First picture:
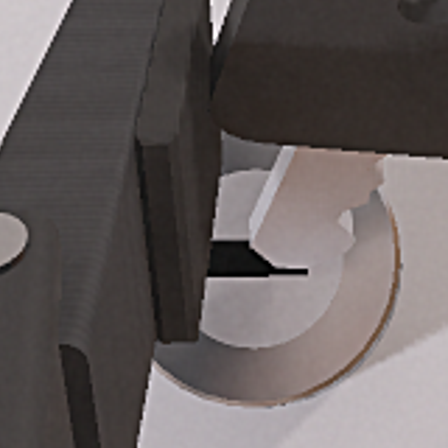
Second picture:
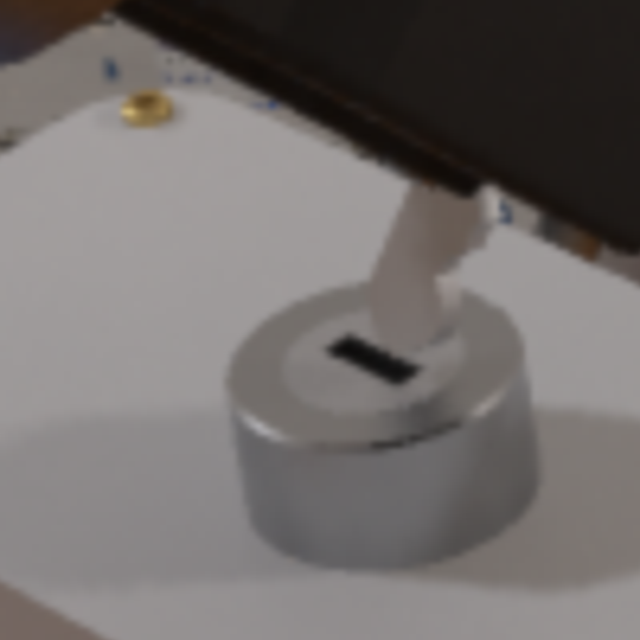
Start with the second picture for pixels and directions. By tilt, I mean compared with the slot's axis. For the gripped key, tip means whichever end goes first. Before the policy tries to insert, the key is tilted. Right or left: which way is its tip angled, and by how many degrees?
Left, 28 degrees
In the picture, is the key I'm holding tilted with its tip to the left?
Yes
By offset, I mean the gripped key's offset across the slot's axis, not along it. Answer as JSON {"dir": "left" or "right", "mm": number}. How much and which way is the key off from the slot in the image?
{"dir": "right", "mm": 2}
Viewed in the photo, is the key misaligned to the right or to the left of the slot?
Right
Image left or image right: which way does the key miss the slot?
Image right
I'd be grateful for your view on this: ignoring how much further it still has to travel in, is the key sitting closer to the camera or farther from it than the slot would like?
closer
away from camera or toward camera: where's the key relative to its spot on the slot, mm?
toward camera, 2 mm
